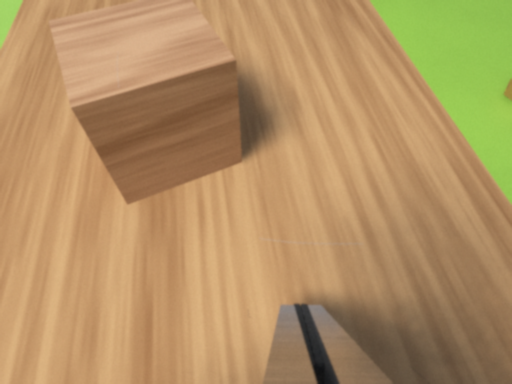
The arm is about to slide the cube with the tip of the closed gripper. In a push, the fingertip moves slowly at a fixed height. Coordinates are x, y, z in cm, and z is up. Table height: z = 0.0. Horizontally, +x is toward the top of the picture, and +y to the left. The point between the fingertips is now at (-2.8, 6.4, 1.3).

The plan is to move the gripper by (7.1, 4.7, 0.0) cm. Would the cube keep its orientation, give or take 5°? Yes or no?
Yes

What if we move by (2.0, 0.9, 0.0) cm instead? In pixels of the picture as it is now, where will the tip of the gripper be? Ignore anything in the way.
(268, 255)
